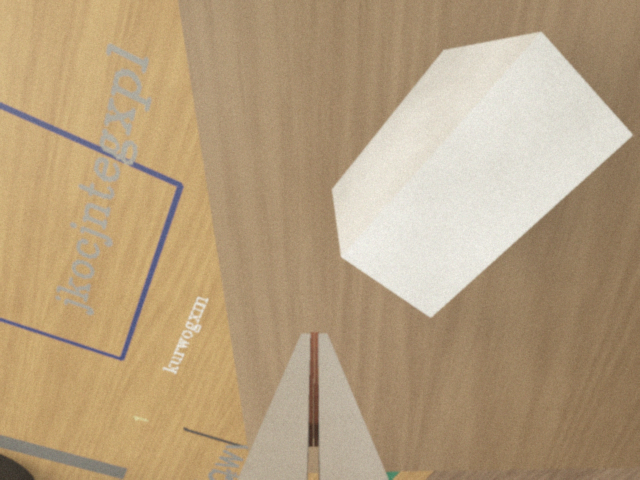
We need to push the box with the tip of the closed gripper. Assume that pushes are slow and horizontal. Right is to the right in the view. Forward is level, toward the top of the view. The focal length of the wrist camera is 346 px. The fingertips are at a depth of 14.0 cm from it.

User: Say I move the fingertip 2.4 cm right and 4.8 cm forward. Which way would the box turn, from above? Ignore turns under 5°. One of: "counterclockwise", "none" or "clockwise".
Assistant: clockwise

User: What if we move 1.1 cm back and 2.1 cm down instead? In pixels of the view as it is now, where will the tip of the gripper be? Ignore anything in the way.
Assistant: (314, 330)

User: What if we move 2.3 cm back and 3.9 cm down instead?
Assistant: (314, 324)
